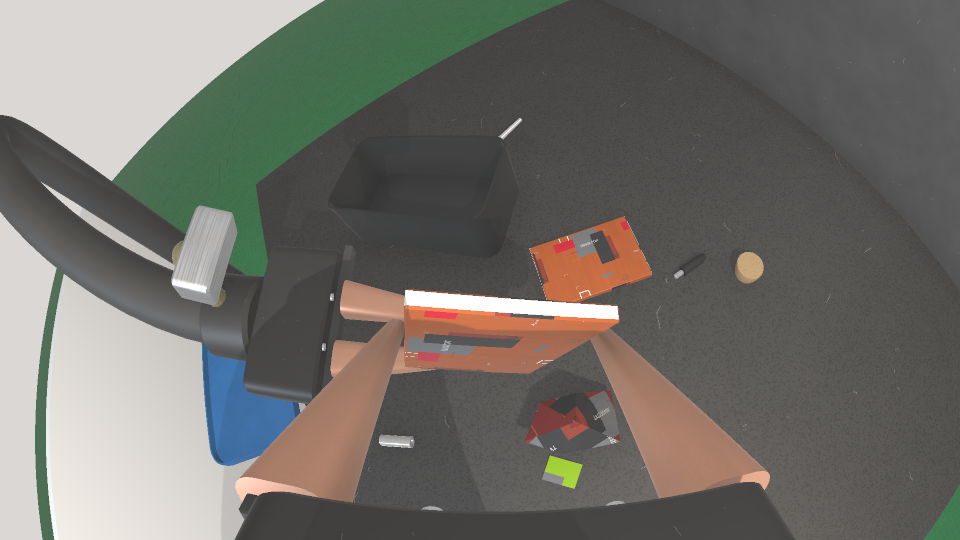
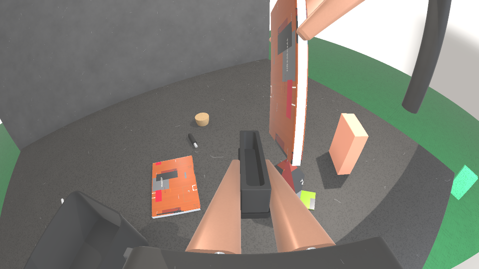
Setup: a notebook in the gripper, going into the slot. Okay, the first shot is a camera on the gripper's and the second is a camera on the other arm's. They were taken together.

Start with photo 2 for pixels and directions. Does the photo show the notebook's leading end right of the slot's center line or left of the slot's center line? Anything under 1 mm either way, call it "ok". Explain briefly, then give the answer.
Leading end at (281, 145), slot at (251, 152)
Gap along the axis ≈ 6.5 mm
Pushed straight in, it lands at (280, 153)
Its miss has a component of 28.8 px right
Scale that way ≈ 1.31 px/mm
Offset = 28.8 / 1.31 = 22.0 mm
=> Right
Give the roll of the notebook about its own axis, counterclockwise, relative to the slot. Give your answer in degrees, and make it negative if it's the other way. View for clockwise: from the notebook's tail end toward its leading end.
+1
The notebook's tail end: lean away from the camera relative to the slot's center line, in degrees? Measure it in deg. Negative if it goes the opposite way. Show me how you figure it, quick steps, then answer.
If it were straight, the notebook would be seen about 63° from end-on
It's seen about 73° from end-on
Its tail end leans 73 - 63 = 10° away from the camera, so its leading end points towards the camera
=> +10
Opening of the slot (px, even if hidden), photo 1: (472, 333)
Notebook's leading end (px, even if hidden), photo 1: (468, 365)
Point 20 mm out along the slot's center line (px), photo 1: (472, 324)
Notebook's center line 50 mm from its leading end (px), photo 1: (484, 348)
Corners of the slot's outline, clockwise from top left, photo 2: (243, 131), (255, 131), (265, 185), (246, 186)
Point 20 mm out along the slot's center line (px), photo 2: (252, 128)
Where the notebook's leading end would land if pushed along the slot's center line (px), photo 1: (468, 367)
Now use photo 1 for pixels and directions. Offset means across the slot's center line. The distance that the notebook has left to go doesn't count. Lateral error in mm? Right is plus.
-2.2 mm
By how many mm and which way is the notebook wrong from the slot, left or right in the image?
2.2 mm left
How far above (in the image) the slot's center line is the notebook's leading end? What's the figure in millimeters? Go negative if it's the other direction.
-22.1
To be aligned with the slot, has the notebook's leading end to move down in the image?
No
